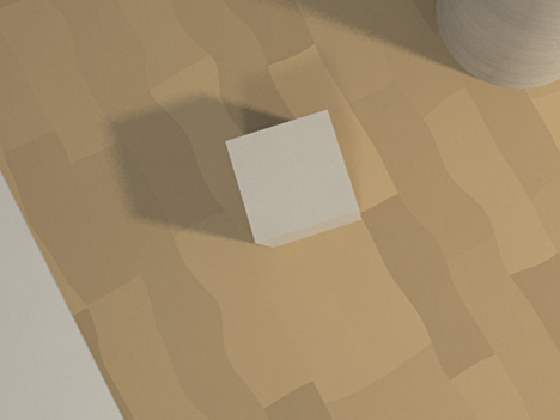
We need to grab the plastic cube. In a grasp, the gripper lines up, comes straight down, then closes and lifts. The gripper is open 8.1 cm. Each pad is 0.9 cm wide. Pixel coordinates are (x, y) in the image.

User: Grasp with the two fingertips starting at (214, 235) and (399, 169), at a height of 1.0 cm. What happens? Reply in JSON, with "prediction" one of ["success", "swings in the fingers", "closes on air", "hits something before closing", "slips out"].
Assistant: {"prediction": "success"}
